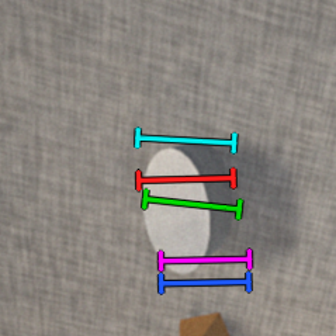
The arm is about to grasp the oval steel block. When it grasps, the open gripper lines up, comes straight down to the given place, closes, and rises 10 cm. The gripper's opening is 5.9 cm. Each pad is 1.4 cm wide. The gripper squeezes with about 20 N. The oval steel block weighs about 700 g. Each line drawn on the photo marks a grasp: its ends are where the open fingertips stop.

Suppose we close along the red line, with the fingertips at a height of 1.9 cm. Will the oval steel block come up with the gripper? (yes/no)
yes
